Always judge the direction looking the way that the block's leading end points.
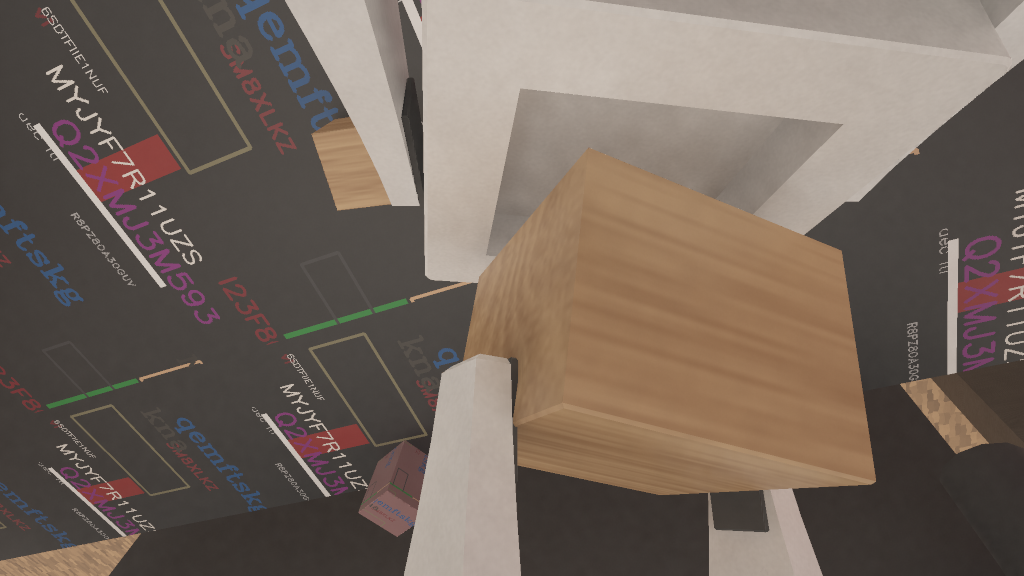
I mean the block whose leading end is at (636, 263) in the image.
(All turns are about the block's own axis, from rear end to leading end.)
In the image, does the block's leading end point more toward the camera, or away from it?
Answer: Away
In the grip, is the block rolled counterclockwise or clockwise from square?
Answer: Counterclockwise
